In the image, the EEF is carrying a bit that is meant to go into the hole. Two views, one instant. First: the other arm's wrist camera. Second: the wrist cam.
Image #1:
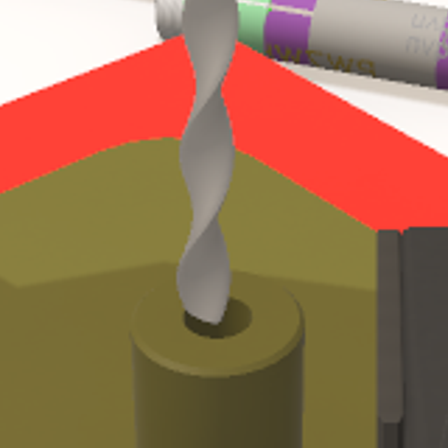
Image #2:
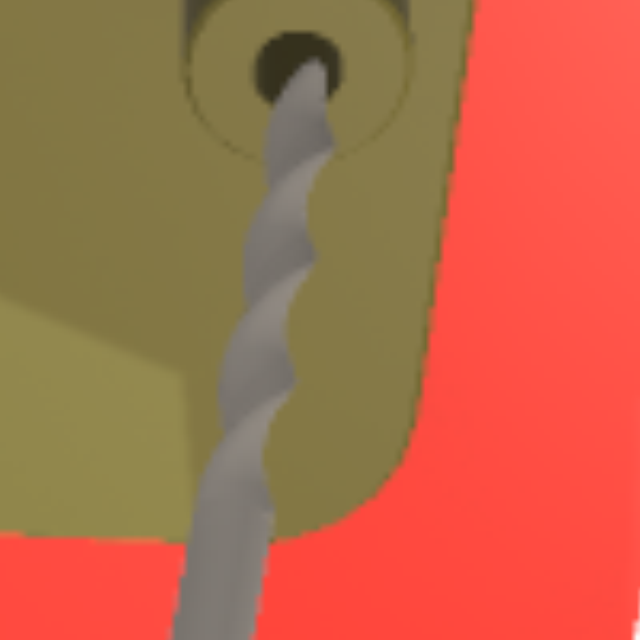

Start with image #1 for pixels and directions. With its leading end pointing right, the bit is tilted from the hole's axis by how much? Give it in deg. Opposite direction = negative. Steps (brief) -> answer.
Leading end at [202, 312]
20 mm back along its center line: [209, 56]
If it were straight, that would be at [198, 74]
The difference has a component of 11.5 px right
At about 14.75 px/mm, that's 11.5 / 14.75 = 0.8 mm
Its back end leans asin(0.8 / 20) = 2° that way, so its leading end points left
=> -2
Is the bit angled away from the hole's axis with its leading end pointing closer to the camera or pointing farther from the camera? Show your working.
If it were straight, the bit would be seen about 53° from end-on
It's seen about 61° from end-on
Its back end leans 61 - 53 = 8° farther from the camera, so its leading end points closer to the camera
=> Closer
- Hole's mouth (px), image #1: [217, 316]
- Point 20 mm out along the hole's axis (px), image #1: [214, 79]
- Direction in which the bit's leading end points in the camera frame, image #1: [-0.06, 0.92, 0.39]
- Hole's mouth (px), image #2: [297, 71]
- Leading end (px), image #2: [310, 88]
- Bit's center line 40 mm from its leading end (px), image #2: [220, 586]
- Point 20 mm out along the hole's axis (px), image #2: [305, 276]
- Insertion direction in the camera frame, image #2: [0.05, -0.70, 0.71]
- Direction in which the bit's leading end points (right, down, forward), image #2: [0.17, -0.75, 0.64]
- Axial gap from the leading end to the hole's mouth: 0.4 mm
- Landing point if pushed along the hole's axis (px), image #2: [310, 85]
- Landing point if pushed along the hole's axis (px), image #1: [202, 316]
